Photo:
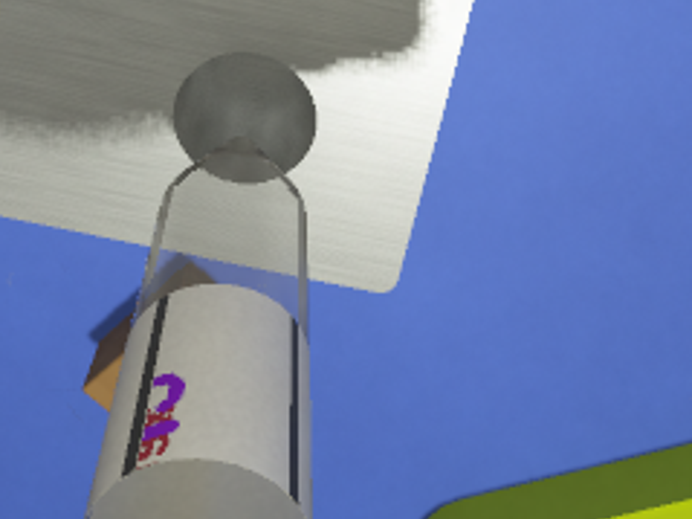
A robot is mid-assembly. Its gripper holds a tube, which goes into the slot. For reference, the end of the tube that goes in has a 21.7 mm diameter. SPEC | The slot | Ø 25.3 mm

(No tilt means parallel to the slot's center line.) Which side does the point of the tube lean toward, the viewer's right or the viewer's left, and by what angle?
The viewer's left, 3°
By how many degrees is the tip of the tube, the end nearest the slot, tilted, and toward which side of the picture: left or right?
3° to the left
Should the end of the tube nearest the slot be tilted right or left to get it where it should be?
right
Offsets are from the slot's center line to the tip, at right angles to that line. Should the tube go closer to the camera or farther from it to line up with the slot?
Closer
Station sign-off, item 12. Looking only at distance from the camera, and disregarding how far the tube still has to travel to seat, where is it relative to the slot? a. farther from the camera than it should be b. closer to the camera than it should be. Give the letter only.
a
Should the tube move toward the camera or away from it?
toward
